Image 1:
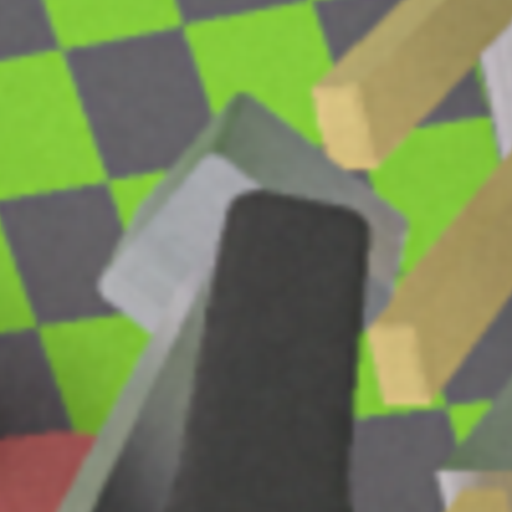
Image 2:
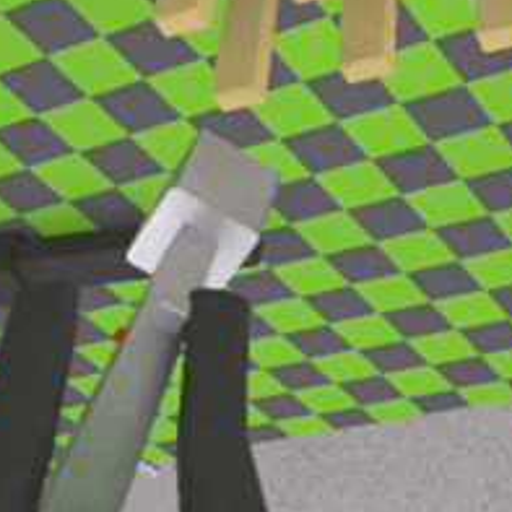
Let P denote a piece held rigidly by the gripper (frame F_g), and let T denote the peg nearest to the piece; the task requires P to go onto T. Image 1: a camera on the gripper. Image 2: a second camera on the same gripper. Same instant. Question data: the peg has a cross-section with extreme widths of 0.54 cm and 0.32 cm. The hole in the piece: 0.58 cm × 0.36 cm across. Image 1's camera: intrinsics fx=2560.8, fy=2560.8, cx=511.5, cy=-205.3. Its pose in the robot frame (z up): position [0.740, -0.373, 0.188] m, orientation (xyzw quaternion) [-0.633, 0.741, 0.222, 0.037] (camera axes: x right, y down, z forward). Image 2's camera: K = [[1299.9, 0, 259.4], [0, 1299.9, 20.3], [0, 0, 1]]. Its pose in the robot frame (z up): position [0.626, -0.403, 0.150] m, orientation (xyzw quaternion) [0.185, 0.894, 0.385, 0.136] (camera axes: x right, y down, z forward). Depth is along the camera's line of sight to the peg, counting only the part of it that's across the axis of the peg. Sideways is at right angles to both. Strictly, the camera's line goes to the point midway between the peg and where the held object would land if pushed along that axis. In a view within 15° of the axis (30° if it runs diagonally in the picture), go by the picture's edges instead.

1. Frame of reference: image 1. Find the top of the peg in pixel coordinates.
(341, 130)

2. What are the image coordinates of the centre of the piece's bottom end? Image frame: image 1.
(272, 218)

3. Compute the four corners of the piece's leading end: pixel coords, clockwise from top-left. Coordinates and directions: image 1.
(241, 84), (414, 221), (302, 349), (130, 215)

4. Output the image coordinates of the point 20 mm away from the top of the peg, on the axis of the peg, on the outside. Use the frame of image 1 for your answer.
(193, 280)

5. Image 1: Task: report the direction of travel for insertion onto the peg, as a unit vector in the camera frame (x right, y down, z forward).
[0.34, -0.28, 0.90]

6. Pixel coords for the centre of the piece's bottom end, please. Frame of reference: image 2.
(218, 185)

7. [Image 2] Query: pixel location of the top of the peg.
(237, 101)

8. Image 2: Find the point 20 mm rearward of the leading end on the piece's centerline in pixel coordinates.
(160, 316)

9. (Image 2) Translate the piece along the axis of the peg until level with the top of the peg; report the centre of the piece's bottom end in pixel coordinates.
(231, 94)

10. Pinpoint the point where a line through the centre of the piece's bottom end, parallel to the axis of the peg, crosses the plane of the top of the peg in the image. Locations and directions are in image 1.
(360, 128)

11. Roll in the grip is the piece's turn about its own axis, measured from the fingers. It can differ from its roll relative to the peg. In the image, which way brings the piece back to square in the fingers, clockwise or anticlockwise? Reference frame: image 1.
anticlockwise

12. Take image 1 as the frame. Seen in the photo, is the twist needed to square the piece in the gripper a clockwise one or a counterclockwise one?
It's a counterclockwise twist.

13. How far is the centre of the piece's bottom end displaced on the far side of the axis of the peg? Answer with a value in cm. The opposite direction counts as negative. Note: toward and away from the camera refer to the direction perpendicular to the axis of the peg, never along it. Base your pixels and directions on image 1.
-0.1

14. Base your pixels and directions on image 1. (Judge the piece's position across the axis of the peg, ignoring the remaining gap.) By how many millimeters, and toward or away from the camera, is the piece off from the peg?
1 mm toward the camera.

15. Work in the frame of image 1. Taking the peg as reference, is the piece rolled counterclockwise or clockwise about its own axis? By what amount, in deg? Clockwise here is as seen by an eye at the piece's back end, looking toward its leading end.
39° counterclockwise

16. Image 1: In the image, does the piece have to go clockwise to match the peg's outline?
Yes.

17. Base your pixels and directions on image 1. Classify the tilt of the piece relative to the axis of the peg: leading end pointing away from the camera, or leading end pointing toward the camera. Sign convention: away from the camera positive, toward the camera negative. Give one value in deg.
15

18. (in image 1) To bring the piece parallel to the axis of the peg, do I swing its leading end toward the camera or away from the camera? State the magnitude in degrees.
15° toward

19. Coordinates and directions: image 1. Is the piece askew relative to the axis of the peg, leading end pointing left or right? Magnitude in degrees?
9° left

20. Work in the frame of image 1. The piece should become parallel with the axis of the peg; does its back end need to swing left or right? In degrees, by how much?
9° left

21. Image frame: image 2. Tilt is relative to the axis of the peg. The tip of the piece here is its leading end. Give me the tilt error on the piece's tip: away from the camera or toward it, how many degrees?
Away from the camera, 14°

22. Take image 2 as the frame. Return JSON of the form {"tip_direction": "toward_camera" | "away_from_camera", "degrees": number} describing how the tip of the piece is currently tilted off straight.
{"tip_direction": "away_from_camera", "degrees": 14}

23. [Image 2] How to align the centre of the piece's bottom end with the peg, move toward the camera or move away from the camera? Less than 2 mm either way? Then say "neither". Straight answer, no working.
neither

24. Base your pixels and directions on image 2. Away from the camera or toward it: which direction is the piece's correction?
Away from the camera.

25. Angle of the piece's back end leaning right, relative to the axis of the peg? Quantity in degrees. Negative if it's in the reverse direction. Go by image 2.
-10

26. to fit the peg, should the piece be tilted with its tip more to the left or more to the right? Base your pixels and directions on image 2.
left
